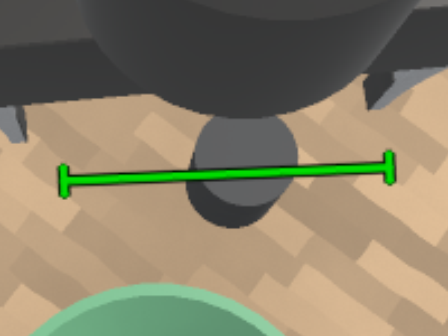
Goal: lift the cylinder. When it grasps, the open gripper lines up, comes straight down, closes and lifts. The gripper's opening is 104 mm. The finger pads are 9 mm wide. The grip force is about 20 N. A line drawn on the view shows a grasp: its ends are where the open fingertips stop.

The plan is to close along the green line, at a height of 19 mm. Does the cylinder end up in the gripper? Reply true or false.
true
